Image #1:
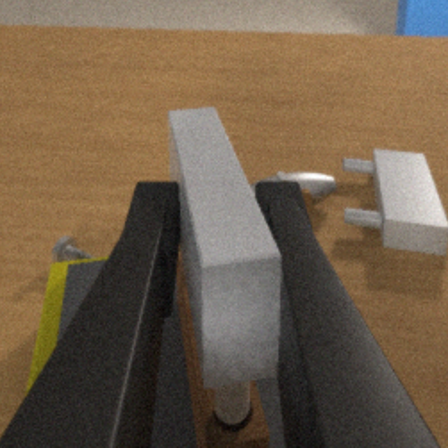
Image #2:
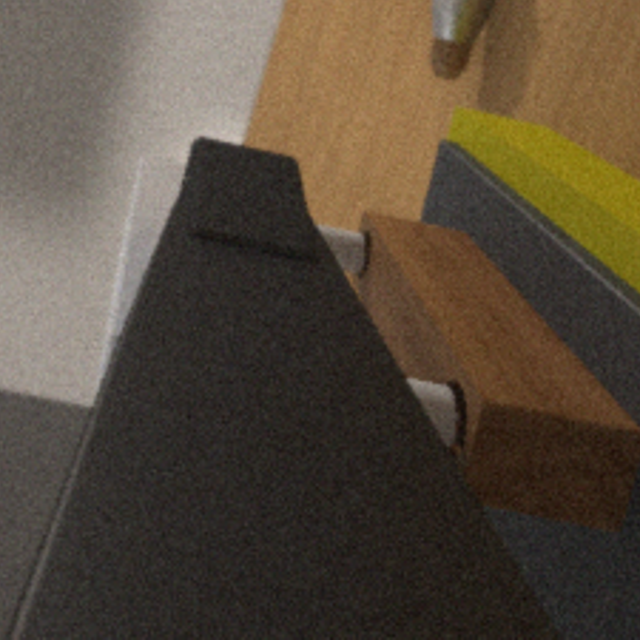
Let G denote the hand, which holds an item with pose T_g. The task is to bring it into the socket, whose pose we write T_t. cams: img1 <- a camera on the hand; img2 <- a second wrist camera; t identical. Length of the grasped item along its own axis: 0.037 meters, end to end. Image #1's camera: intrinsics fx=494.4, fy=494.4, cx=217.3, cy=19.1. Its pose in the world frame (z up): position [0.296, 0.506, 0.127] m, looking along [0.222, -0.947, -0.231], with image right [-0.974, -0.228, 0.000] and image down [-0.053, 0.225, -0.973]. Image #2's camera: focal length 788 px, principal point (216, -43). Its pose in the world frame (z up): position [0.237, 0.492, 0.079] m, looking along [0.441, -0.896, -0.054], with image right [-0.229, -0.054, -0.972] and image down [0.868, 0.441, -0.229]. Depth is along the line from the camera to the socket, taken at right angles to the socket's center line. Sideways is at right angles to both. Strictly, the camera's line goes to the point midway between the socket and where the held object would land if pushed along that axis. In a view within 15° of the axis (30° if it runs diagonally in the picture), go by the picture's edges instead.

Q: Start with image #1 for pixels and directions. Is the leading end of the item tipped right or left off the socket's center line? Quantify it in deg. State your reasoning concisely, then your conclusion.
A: Leading end at (212, 318)
30 mm back along its center line: (210, 194)
If it were straight, that would be at (211, 194)
The difference has a component of 1.4 px left
At about 4.94 px/mm, that's 1.4 / 4.94 = 0.3 mm
Its back end leans asin(0.3 / 30) = 1° that way, so its leading end points right
Answer: right, 1°
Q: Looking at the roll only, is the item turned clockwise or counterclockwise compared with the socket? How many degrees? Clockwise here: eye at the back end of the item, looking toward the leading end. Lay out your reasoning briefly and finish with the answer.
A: Across its leading end, its midline runs from (199, 320) to (225, 315)
Matched to the socket, that would run from (199, 320) to (225, 315)
So it's rolled about 0°
Answer: 0°
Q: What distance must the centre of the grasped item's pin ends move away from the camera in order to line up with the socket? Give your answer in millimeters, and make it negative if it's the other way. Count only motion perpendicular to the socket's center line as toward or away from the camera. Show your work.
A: Image #1: leading end at (212, 318), socket at (212, 319)
Image #2: leading end at (397, 320), socket at (399, 320)
Let g be the gap along the axis, d the offset away from image #1's camera, and s the offset to the right in image #1
s ≈ -0.2 mm
In image #1 it looks 0.2 mm out along the axis: 0.71 g + 0.7 d = 0.2
In image #2 it looks 0.2 mm out along the axis: 0.94 g + 0.28 d - 0.19 s = 0.2
Solving: g = 0.1 mm, d = 0.2 mm
Answer: -0.2
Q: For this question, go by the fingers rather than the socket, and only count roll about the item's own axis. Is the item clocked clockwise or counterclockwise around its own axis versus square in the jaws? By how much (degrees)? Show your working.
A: Across its leading end, its midline runs from (199, 320) to (225, 315)
Square in the fingers, that would run from (198, 318) to (225, 317)
So it's rolled about 11° counterclockwise
Answer: counterclockwise, 11°
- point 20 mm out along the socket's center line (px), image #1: (212, 238)
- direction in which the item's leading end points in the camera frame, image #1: [0.01, 0.97, 0.23]
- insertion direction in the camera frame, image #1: [0.00, 0.97, 0.23]
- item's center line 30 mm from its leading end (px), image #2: (173, 274)
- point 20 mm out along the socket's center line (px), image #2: (250, 288)
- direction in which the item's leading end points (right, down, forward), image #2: [0.97, 0.22, 0.05]
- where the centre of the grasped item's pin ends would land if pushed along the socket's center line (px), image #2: (398, 320)
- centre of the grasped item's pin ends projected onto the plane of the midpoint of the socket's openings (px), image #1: (212, 318)
